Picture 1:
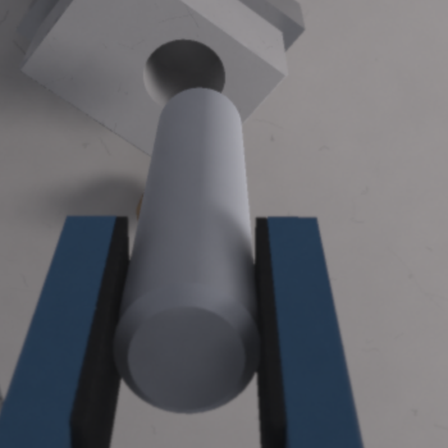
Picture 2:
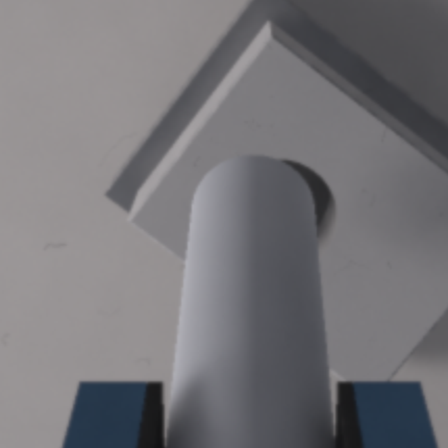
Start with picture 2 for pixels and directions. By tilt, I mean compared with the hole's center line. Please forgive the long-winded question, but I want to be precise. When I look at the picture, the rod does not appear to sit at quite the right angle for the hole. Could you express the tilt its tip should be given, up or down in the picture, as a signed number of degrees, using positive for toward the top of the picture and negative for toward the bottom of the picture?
-10.8°
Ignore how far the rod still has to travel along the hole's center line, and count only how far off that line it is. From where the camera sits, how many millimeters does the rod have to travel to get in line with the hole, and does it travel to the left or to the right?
3.9 mm, to the right
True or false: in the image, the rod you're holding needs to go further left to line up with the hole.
False
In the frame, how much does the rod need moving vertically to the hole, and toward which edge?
4.7 mm, toward the bottom edge
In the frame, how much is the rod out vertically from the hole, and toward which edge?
4.7 mm, toward the top edge
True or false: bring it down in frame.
True
